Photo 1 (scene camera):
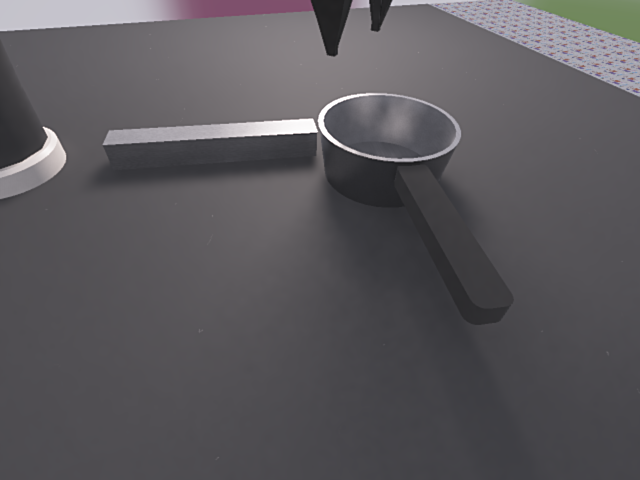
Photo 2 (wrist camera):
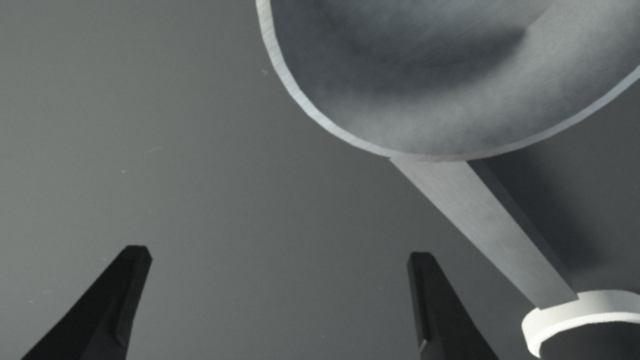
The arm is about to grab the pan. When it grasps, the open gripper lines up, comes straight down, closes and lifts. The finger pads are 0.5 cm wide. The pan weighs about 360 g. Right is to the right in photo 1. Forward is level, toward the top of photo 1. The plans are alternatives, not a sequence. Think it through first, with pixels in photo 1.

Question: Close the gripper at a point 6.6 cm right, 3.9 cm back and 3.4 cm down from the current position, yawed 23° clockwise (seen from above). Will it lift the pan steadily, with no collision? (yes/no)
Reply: Open fingertips: (399, 112) and (459, 92)
Their height above the table: 4.9 cm
Way in: clear.
Between the pads: nothing. They close 0.3 cm short of it.
Answer: no

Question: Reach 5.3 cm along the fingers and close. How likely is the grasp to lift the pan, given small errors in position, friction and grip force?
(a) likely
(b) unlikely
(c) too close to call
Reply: Open fingertips: (330, 116) and (367, 88)
Their height above the table: 3.1 cm
Way in: a finger hits the pan at (334, 101).
Answer: b
